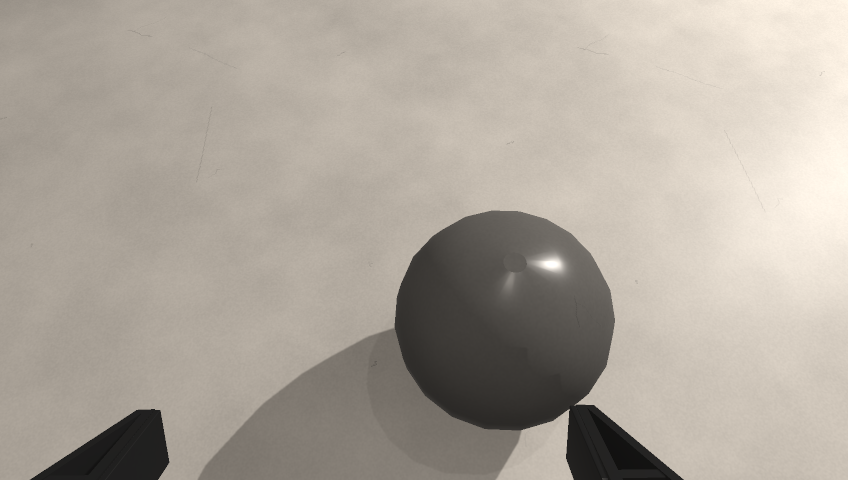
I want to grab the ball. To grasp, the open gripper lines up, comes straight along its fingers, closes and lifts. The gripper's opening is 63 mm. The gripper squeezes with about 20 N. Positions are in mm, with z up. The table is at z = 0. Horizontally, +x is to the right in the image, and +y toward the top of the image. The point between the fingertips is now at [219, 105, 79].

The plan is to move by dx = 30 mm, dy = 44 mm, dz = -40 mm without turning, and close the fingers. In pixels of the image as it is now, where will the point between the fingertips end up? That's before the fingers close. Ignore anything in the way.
[505, 297]

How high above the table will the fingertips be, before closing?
39 mm

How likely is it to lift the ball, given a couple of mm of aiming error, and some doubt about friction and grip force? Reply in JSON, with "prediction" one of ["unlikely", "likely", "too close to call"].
{"prediction": "likely"}

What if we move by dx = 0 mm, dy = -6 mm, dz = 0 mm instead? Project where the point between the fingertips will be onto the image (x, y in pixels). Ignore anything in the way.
[364, 477]

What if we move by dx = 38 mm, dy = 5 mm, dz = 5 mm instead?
[610, 393]
